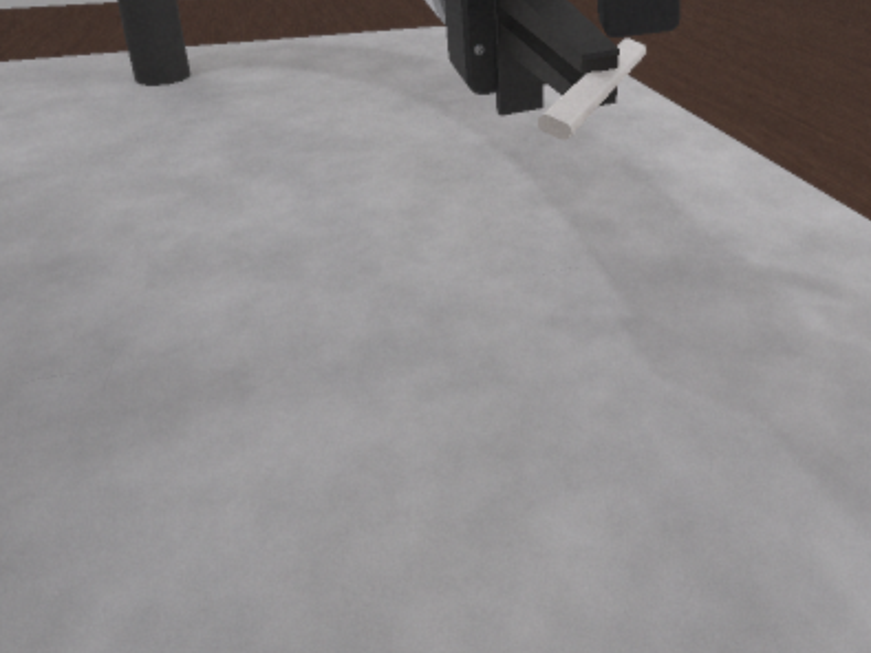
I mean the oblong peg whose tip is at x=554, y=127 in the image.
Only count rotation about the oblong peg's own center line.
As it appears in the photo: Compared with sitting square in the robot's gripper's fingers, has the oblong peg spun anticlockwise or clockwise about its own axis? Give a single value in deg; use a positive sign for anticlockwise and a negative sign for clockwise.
-16
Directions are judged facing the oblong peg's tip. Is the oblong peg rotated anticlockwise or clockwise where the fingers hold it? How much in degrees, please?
Clockwise, 16 deg
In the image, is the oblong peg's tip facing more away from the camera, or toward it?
Toward
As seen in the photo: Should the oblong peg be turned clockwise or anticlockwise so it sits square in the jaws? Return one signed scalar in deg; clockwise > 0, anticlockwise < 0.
-16
